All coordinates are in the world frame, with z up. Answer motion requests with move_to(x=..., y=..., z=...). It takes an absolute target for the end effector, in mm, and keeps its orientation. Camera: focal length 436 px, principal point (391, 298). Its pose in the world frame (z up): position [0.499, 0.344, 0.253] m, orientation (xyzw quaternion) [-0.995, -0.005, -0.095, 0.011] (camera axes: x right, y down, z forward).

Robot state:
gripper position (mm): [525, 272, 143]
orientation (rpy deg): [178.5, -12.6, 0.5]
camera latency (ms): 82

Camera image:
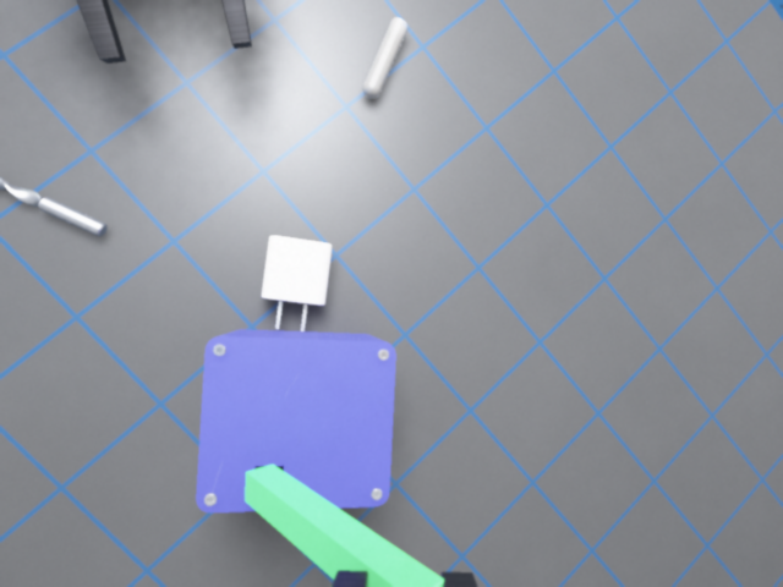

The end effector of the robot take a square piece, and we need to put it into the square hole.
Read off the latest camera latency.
82 ms
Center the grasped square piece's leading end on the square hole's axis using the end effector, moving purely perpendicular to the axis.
move_to(x=528, y=269, z=143)
